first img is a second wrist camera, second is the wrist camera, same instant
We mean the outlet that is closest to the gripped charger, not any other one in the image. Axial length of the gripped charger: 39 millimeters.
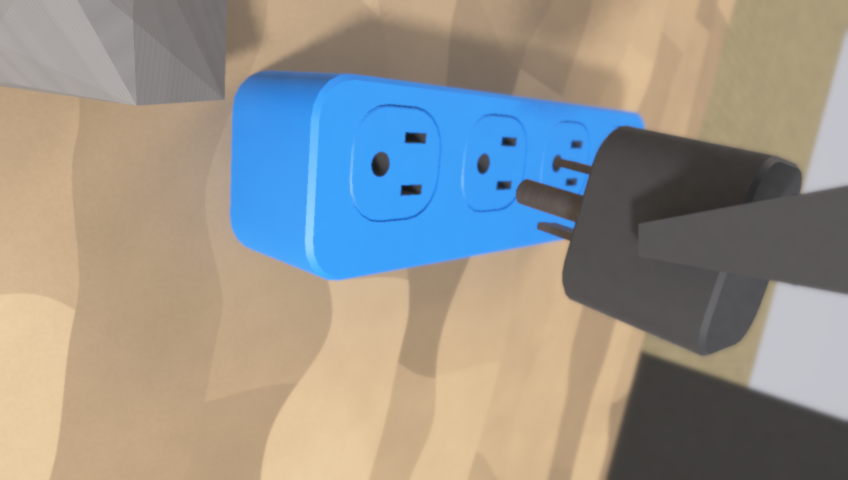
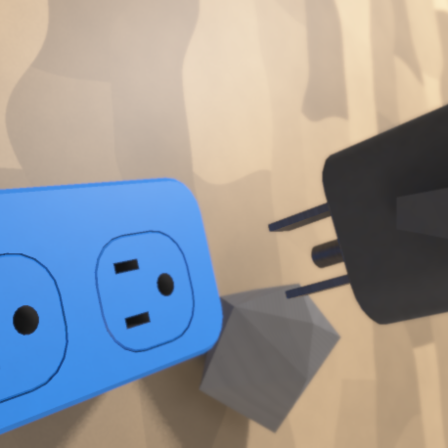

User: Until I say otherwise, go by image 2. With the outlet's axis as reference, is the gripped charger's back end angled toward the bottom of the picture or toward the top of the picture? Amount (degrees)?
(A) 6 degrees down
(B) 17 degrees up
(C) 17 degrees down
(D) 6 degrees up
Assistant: D
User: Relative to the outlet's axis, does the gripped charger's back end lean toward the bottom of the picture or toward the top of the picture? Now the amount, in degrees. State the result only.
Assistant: 6 degrees up
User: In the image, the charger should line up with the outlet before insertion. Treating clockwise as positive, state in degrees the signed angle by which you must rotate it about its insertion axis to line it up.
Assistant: -5°
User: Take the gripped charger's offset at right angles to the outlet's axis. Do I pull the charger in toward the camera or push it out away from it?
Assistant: Pull it in toward the camera, 3.3 mm.
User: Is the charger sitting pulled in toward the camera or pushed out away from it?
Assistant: Pushed out away from the camera, 3.3 mm.
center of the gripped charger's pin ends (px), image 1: [539, 192]
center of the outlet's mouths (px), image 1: [398, 164]
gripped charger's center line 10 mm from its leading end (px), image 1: [585, 207]
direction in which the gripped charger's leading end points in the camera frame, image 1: [-0.70, -0.30, 0.65]
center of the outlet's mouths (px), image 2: [148, 289]
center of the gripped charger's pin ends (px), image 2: [300, 259]
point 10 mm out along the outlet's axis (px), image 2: [177, 283]
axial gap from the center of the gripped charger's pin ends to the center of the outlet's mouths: 41.6 mm
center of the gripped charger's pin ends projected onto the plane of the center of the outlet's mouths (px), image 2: [157, 285]
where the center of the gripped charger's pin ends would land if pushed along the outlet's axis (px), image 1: [388, 165]
